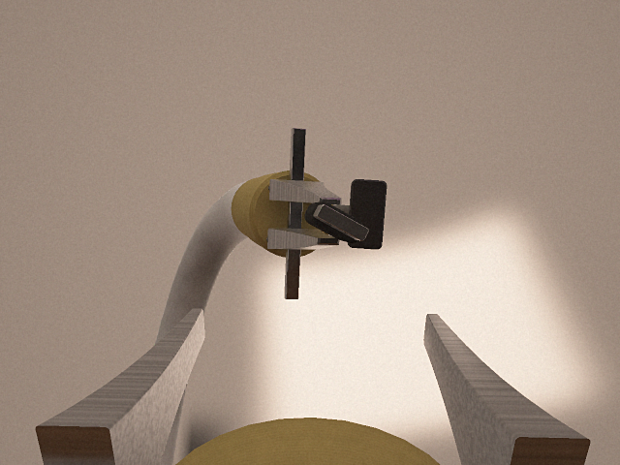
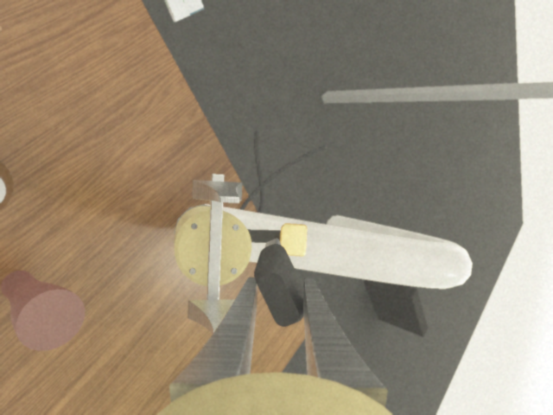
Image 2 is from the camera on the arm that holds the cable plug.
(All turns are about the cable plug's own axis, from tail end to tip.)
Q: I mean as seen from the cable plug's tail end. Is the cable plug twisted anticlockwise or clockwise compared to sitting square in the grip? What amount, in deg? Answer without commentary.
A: anticlockwise, 26 degrees
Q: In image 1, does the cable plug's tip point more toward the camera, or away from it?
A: toward
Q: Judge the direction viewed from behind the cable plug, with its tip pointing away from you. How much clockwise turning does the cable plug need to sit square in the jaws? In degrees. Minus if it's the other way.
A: 26
